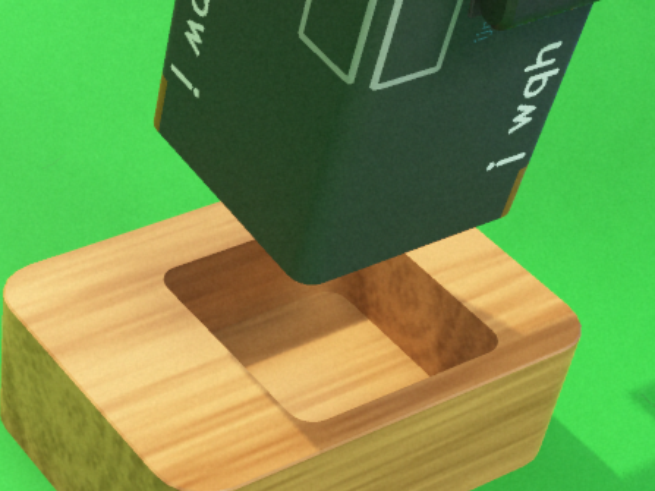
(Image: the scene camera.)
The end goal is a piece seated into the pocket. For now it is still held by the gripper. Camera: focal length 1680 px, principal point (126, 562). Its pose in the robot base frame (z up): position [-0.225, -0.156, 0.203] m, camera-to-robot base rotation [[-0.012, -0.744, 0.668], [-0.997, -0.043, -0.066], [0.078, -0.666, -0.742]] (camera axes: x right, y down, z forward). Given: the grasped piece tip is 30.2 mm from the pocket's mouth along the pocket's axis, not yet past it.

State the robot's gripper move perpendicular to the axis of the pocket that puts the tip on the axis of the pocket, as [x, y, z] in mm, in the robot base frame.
[3.3, -5.2, 0.0]

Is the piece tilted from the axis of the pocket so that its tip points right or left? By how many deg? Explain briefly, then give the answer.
Tip at (331, 165)
20 mm back along its center line: (363, 53)
If it were straight, that would be at (354, 46)
The difference has a component of 9.7 px right
At about 7.09 px/mm, that's 9.7 / 7.09 = 1.4 mm
Its rear end leans asin(1.4 / 20) = 4° that way, so its tip points left
Answer: 4 degrees left

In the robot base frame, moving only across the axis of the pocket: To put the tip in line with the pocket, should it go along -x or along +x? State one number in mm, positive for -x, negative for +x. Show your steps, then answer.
Move right ≈ 4.4 mm, along [-0.22, -0.98, 0.00]
Move to the far side ≈ 4.3 mm, along [0.98, -0.22, 0.00]
x: 4.4 × -0.22 + 4.3 × 0.98 = 3.2 mm
Answer: -3.2

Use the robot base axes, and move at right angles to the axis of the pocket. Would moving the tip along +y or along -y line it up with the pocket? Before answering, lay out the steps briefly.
Move right ≈ 4.4 mm, along [-0.22, -0.98, 0.00]
Move to the far side ≈ 4.3 mm, along [0.98, -0.22, 0.00]
y: 4.4 × -0.98 + 4.3 × -0.22 = -5.3 mm
Answer: -y

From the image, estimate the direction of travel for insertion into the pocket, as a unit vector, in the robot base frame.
[0.00, 0.00, -1.00]

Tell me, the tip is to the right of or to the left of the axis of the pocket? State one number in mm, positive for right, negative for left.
-4.4

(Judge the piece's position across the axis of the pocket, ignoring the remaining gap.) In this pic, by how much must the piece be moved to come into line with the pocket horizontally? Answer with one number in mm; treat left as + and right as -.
-4.4 mm

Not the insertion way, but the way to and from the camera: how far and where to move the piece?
4.3 mm farther from the camera

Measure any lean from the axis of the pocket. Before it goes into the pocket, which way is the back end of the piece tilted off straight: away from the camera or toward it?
The back end is tilted 4° toward the camera.

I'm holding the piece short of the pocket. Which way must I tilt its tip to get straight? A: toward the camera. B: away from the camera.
A
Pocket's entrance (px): (329, 309)
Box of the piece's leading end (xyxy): [144, 54, 519, 292]
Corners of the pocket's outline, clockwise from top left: (153, 274), (351, 205), (508, 344), (304, 428)
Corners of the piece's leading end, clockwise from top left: (144, 118), (356, 54), (519, 212), (301, 292)
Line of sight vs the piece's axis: 53 degrees
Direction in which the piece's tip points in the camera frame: [-0.13, 0.60, 0.79]
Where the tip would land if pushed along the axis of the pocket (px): (299, 320)
